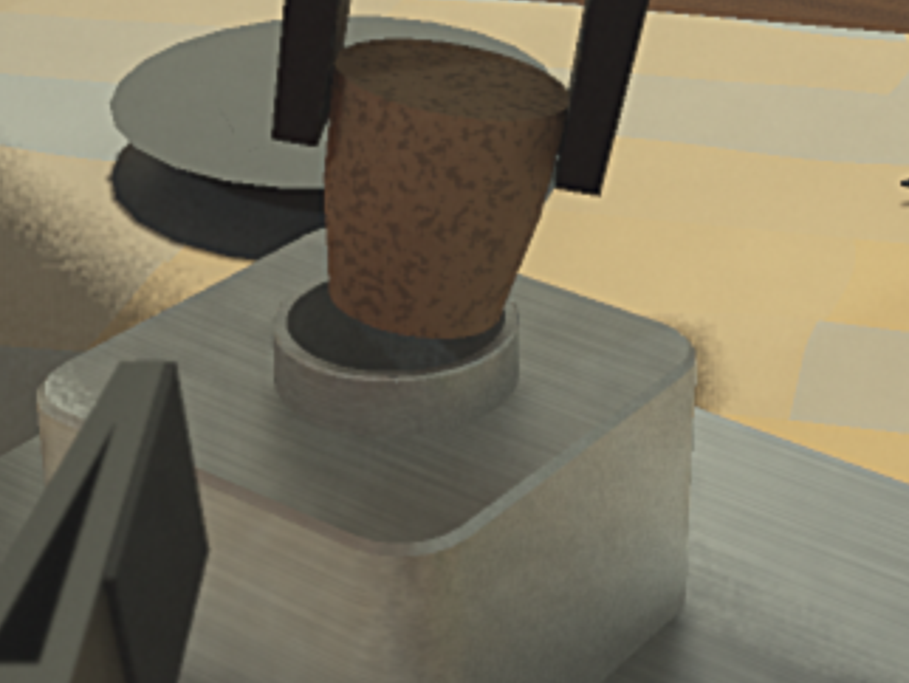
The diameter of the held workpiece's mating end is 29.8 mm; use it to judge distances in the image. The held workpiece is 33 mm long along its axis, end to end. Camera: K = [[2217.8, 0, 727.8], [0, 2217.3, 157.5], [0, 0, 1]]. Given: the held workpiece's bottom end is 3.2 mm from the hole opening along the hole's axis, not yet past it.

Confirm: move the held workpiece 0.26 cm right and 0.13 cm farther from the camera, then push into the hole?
No. That move goes the wrong way. Swing the held workpiece's top 9.8° left and 4.3° closer to the camera, pivoting on its lower end. Move the held workpiece 0.26 cm left and 0.13 cm farther from the camera. Then guide it straight in.
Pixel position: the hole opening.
(396, 317)
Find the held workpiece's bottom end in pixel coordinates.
(415, 300)
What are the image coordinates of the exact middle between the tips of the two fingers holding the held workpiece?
(442, 142)
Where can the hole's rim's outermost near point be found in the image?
(397, 371)
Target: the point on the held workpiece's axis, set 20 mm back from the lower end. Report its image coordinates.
(438, 166)
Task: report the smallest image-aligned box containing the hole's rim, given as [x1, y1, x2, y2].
[286, 267, 505, 371]
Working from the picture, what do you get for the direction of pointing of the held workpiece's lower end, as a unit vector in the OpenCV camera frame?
[-0.20, 0.93, 0.32]
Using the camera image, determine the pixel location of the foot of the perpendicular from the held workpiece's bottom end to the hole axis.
(396, 296)
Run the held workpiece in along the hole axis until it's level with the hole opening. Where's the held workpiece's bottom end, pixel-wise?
(415, 321)
